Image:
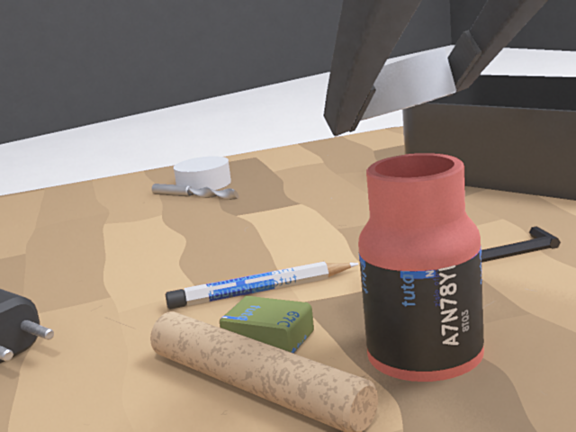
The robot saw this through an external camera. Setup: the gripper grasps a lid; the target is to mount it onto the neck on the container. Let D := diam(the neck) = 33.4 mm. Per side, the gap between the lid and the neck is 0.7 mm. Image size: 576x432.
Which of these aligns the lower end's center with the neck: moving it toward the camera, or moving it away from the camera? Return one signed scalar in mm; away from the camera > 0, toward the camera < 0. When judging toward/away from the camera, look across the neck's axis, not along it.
-6.0
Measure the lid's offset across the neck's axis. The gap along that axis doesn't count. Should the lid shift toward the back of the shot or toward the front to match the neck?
Toward the front
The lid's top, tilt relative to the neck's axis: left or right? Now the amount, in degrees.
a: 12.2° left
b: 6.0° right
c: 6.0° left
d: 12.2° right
a
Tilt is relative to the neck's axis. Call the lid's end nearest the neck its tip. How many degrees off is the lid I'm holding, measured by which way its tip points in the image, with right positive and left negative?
12.2°
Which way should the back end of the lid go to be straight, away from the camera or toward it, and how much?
Toward the camera, 10.1 degrees.
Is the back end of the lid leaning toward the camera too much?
No
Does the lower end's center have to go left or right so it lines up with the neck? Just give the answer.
right
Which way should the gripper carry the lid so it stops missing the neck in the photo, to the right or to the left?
It should carry it to the right.
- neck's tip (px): (414, 165)
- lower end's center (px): (402, 107)
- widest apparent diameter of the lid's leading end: 110 px
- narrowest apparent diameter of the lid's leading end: 3 px
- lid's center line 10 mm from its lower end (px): (394, 79)
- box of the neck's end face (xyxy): [368, 153, 461, 179]
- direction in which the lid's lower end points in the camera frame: [0.29, 0.95, 0.12]
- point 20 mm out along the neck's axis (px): (410, 108)
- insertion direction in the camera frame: [0.11, 0.94, 0.32]
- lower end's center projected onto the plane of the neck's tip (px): (406, 161)
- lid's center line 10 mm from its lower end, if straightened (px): (400, 78)
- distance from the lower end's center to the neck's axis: 6.6 mm
